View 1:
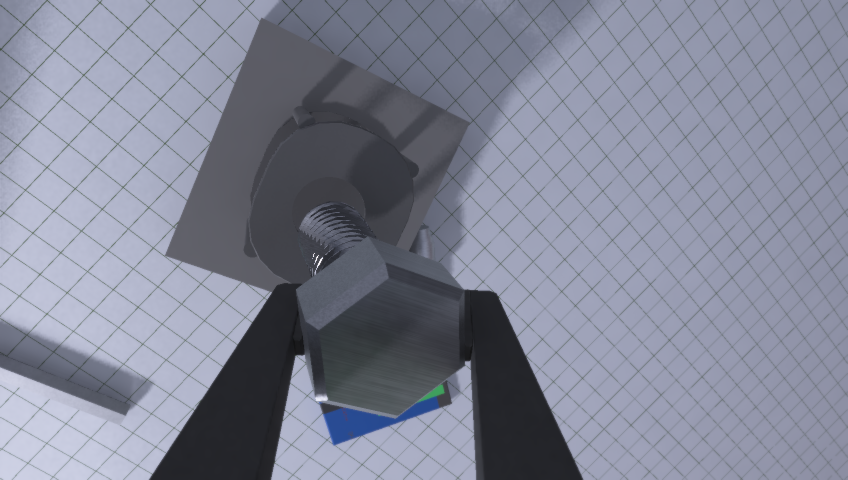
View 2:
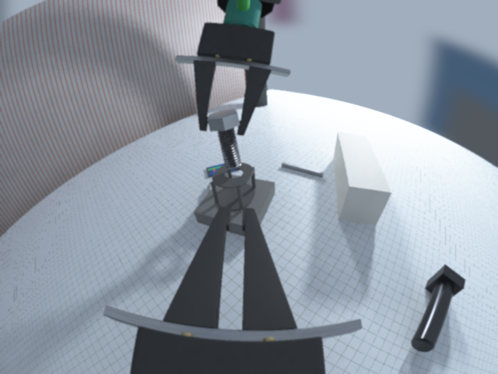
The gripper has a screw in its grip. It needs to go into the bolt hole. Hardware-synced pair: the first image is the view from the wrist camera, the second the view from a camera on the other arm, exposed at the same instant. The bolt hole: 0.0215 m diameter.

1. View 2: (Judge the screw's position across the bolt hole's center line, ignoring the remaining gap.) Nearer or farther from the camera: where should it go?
nearer
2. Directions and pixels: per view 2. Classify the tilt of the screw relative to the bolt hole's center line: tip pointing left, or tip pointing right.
right
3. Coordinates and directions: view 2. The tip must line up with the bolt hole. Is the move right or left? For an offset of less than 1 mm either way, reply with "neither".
neither
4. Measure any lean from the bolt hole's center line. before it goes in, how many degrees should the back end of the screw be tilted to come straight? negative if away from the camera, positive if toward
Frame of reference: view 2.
+6.0°
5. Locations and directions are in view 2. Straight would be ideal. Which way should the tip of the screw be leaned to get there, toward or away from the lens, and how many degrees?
Away from the lens, 6.0°
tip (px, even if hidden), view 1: [332, 233]
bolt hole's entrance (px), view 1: [329, 213]
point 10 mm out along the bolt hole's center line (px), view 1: [333, 221]
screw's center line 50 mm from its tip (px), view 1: [376, 317]
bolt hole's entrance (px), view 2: [233, 172]
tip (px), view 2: [233, 165]
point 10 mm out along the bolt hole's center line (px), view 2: [232, 165]
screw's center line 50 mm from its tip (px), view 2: [224, 124]
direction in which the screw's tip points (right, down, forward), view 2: [0.16, 0.82, 0.56]
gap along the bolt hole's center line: 7.9 mm
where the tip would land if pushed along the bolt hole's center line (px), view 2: [234, 171]
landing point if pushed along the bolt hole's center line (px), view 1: [329, 225]
